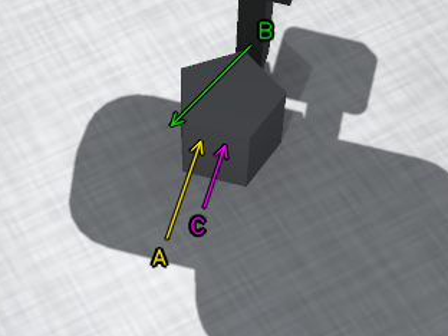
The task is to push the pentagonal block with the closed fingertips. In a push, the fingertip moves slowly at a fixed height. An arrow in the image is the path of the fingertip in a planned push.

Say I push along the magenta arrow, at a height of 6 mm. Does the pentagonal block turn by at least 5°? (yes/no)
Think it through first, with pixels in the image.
The push goes from [204, 207] to [224, 145].
In the image, it goes mostly up.
The center of mass is at [227, 119]. Projected to the push's height, it's at [226, 136].
The push's line passes through the center of mass.
Pushing up, through the center of mass, slides it with almost no turn.
Answer: no
